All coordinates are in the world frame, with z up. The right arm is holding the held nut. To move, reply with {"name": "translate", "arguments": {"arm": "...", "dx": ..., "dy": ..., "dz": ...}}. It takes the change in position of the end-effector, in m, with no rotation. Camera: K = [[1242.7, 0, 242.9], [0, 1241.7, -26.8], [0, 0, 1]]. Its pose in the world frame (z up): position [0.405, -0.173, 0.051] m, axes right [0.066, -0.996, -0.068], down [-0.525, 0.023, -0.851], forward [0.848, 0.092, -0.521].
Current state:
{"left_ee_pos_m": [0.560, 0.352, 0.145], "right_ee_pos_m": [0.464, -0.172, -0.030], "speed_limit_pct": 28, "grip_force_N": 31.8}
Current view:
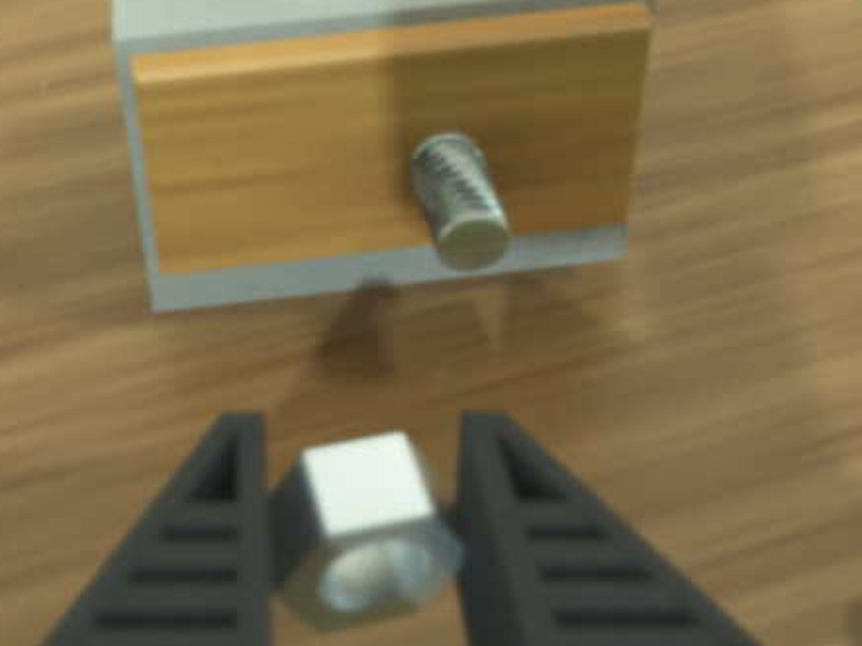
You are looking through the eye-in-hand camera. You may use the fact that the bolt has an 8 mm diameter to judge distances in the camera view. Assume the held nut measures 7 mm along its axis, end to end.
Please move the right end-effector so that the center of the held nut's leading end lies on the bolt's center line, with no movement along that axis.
{"name": "translate", "arguments": {"arm": "right", "dx": 0.003, "dy": -0.017, "dz": -0.007}}
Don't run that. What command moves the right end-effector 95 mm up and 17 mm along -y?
{"name": "translate", "arguments": {"arm": "right", "dx": 0.000, "dy": -0.017, "dz": 0.095}}
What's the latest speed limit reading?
28%
